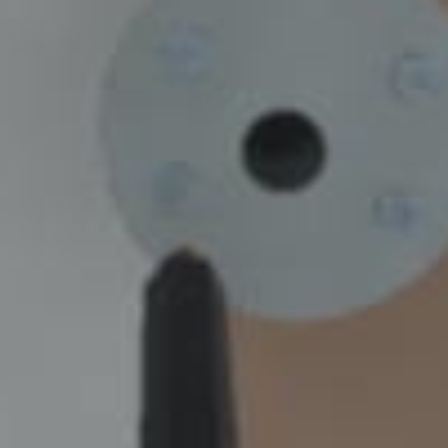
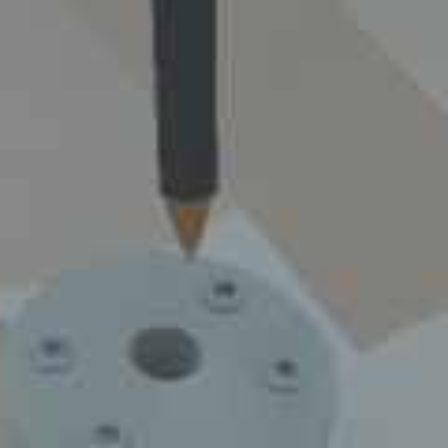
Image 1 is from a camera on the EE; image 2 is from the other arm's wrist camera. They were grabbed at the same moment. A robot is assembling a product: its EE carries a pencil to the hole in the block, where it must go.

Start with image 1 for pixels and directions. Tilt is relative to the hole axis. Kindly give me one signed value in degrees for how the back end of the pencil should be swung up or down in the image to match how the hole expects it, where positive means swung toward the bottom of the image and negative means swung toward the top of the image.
-10°

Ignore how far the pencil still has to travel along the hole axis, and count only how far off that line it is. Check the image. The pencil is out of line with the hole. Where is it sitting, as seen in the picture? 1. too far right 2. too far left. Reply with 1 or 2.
2

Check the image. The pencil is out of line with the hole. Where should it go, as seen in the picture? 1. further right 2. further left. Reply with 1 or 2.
1

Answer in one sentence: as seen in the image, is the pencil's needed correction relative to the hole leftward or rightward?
Its needed correction is rightward.

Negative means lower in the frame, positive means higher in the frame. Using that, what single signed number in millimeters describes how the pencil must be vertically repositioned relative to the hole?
+12 mm

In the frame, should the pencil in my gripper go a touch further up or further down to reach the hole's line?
up

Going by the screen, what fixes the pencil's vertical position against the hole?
Bring it higher
